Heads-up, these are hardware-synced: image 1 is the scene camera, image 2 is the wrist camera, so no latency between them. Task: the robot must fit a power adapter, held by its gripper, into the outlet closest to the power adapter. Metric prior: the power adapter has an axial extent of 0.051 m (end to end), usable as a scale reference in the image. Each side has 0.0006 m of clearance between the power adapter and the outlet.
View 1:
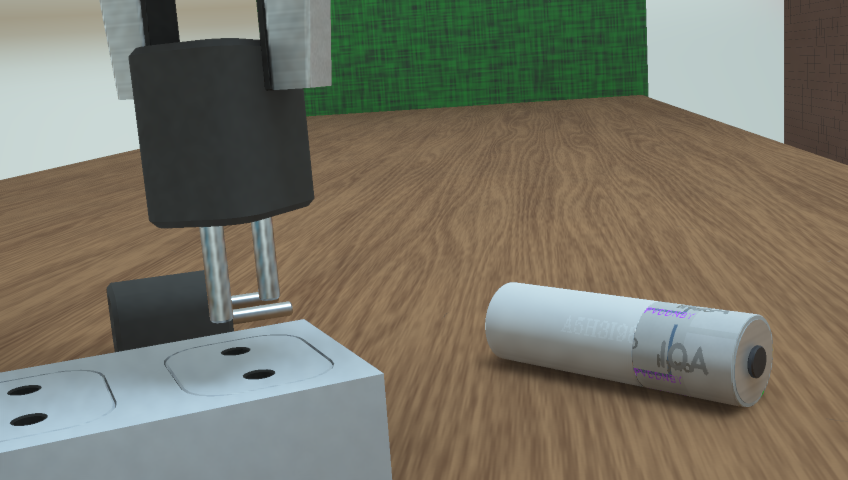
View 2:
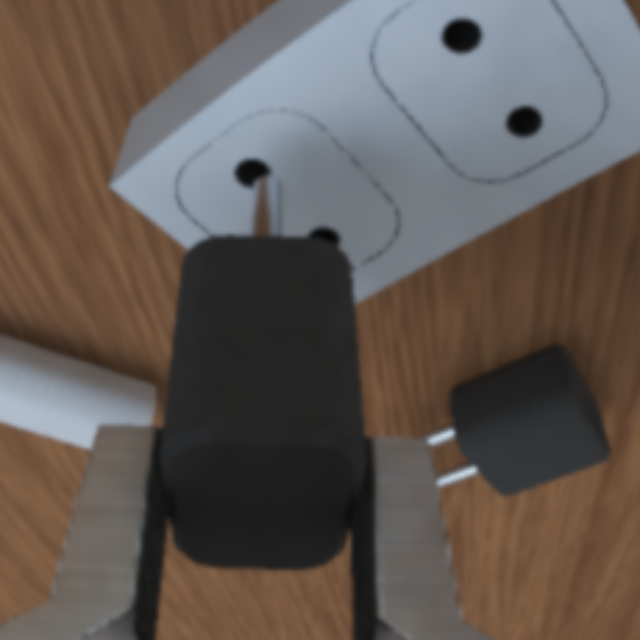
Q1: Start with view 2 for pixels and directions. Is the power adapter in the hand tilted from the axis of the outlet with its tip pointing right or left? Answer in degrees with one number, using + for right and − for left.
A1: -1.5
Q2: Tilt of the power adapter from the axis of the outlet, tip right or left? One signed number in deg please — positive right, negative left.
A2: -1.5
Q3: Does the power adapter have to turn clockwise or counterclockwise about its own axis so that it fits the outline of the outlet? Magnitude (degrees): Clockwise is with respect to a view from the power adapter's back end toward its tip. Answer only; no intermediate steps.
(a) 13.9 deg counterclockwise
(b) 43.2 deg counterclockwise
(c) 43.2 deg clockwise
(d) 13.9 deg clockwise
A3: b
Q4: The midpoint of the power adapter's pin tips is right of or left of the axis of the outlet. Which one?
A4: left
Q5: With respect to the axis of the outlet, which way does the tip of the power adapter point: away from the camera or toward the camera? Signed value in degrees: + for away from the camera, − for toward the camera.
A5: -1.7
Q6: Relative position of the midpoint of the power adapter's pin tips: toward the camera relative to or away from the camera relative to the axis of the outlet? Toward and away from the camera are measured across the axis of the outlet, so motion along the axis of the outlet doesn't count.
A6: toward
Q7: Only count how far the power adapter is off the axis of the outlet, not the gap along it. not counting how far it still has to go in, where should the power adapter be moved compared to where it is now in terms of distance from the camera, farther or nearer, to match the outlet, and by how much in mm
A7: farther, 4.0 mm
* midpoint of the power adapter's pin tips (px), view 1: (247, 309)
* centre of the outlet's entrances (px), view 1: (246, 362)
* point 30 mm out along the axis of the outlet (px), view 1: (231, 217)
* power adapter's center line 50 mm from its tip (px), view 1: (218, 51)
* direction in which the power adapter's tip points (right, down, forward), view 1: [0.08, 0.99, 0.14]
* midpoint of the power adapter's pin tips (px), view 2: (266, 232)
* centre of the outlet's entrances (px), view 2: (289, 207)
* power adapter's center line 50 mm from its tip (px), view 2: (261, 507)
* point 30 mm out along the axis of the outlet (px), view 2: (285, 330)
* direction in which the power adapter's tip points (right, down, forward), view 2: [0.00, -0.83, 0.56]
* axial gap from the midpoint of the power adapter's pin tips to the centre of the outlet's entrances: 12.2 mm
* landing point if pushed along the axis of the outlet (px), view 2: (268, 188)
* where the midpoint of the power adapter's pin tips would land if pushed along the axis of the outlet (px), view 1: (253, 369)
